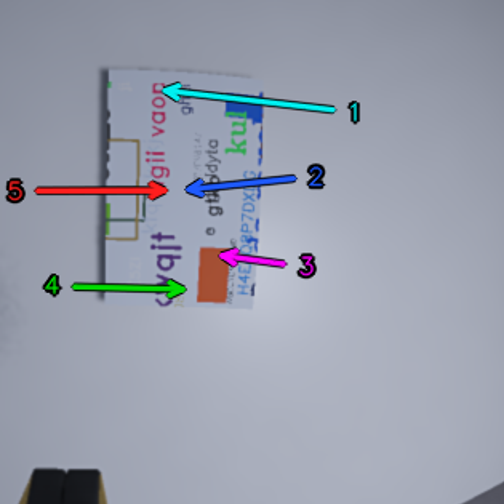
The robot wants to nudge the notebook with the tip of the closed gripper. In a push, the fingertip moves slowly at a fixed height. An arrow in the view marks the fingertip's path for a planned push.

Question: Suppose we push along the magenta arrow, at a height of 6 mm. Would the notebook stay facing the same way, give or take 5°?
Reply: No
